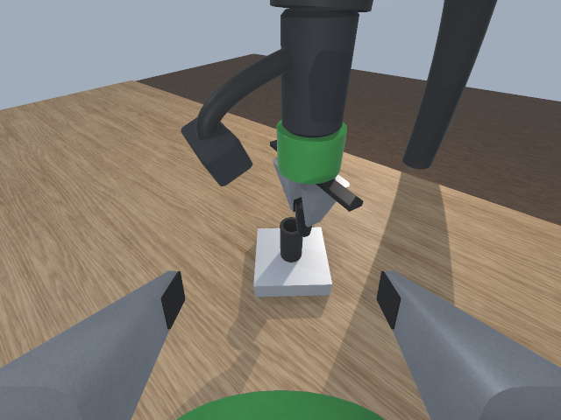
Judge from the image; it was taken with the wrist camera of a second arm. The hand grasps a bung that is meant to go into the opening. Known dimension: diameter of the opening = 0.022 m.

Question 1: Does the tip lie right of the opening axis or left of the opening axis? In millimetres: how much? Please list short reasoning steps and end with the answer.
Tip at (303, 232), opening at (291, 225)
Gap along the axis ≈ 2.5 mm
Pushed straight in, it lands at (303, 233)
Its miss has a component of 12.4 px right
Scale that way ≈ 0.82 px/mm
Offset = 12.4 / 0.82 = 15.1 mm
Answer: right, 15.1 mm
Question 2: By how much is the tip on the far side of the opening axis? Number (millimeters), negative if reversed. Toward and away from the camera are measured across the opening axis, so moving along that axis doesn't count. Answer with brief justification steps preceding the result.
Tip at (303, 232), opening at (291, 225)
Gap along the axis ≈ 2.5 mm
Pushed straight in, it lands at (303, 233)
Its miss has a component of 7.3 px toward the camera
Scale that way ≈ 0.6 px/mm
Offset = 7.3 / 0.6 = 12.2 mm
Answer: -12.2
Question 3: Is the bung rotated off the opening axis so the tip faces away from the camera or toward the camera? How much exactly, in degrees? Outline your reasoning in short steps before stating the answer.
If it were straight, the bung would be seen about 42° from end-on
It's seen about 43° from end-on
Its top leans 43 - 42 = 1° away from the camera, so its tip points toward the camera
Answer: toward, 1°
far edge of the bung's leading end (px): (303, 227)
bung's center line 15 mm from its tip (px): (304, 223)
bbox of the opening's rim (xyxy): [282, 219, 300, 231]
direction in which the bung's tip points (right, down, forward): [0.01, 0.75, 0.66]
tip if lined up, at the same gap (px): (291, 224)
